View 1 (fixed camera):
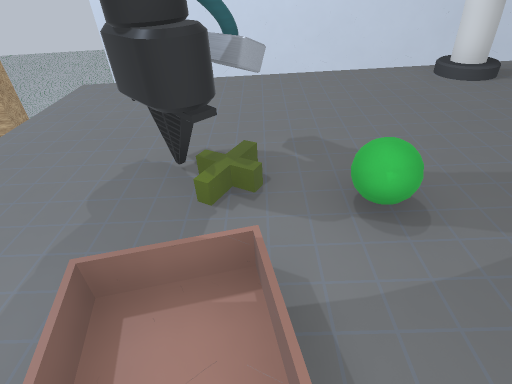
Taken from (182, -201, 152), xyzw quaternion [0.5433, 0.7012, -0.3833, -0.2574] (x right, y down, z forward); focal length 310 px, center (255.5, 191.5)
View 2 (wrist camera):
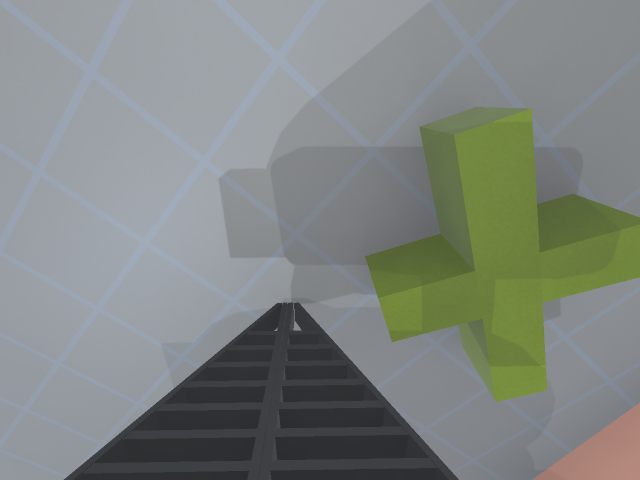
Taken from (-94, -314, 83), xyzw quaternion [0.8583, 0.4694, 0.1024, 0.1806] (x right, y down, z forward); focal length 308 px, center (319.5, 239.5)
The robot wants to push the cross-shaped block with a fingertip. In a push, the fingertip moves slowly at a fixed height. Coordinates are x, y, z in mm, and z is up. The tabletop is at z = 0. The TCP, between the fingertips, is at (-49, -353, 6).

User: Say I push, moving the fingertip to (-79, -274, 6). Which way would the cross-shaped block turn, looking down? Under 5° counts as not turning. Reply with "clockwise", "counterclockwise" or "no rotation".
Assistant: clockwise
